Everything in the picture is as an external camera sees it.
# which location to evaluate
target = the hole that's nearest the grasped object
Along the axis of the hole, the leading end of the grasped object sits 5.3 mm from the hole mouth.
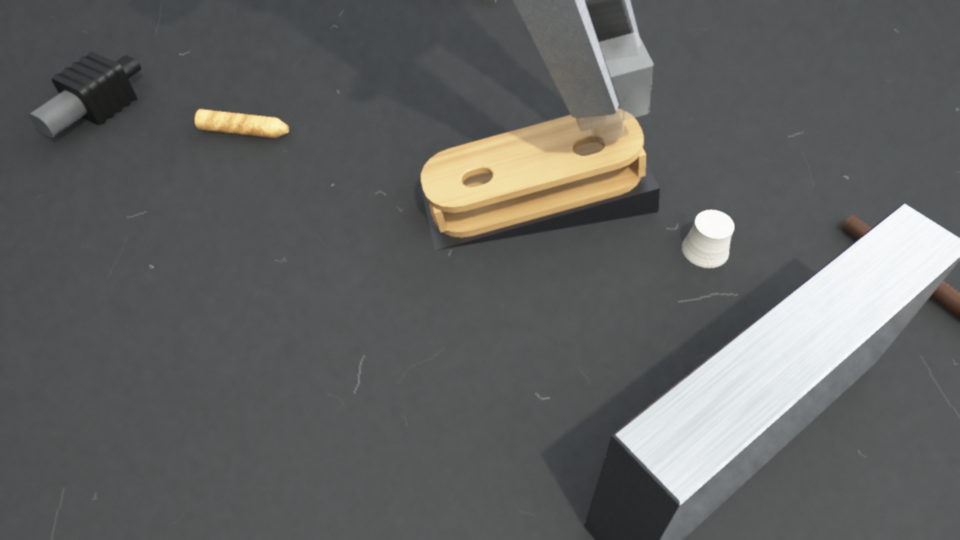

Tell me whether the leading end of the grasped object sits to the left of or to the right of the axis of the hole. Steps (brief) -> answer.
Tip at (607, 133), hole at (588, 145)
Gap along the axis ≈ 5.3 mm
Pushed straight in, it lands at (607, 143)
Its miss has a component of 19.3 px to the right
Scale that way ≈ 2.48 px/mm
Offset = 19.3 / 2.48 = 7.8 mm
Answer: Right
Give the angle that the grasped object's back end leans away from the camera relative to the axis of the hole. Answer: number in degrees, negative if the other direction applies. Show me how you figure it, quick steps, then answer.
Tip at (607, 133)
30 mm back along its center line: (608, 79)
If it were straight, that would be at (605, 73)
The difference has a component of 5.1 px nearer to the camera
At about 1.78 px/mm, that's 5.1 / 1.78 = 2.9 mm
Its back end leans asin(2.9 / 30) = 6° that way, so its tip points further from the camera
Answer: -6
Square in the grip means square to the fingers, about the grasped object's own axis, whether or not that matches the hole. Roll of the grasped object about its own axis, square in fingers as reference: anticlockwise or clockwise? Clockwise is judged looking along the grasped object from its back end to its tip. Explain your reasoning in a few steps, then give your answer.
Across its tip, its midline runs from (593, 137) to (622, 129)
Square in the fingers, that would run from (592, 131) to (622, 136)
So it's rolled about 32° anticlockwise
Answer: Anticlockwise
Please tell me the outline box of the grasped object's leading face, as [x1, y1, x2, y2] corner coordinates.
[592, 124, 622, 143]
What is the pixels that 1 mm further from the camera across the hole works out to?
1.7
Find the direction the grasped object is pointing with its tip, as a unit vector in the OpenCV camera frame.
[0.14, 0.51, 0.85]
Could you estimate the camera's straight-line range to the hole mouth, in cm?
30.1 cm
